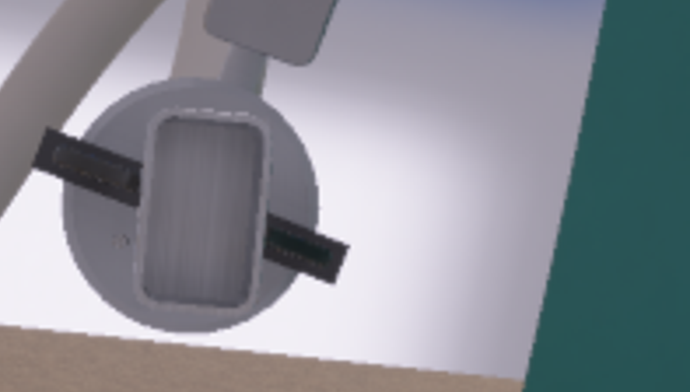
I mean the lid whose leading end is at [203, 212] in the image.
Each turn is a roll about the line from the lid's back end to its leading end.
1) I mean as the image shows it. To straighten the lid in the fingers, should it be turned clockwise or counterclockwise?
Clockwise

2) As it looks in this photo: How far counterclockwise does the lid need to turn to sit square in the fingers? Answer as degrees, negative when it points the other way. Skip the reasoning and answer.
-16
